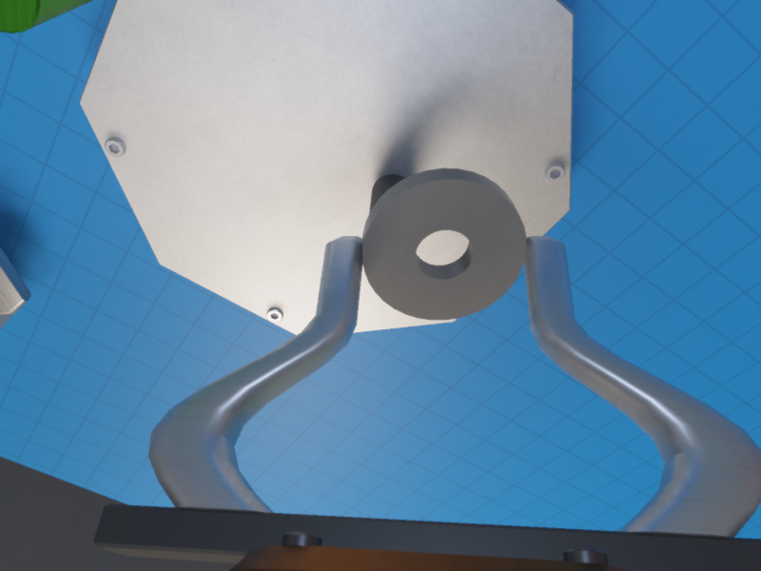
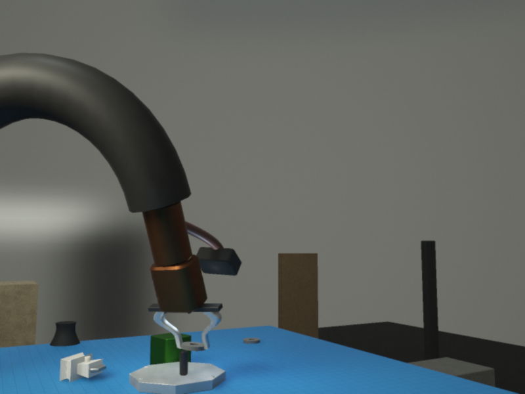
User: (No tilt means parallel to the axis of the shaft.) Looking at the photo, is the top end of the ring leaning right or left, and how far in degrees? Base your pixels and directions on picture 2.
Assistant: Right, 5°

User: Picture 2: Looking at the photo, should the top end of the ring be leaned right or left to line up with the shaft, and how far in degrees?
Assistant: Left, 5°

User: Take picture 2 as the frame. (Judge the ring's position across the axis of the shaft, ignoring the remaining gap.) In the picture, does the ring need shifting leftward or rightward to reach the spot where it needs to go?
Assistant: It needs shifting leftward.
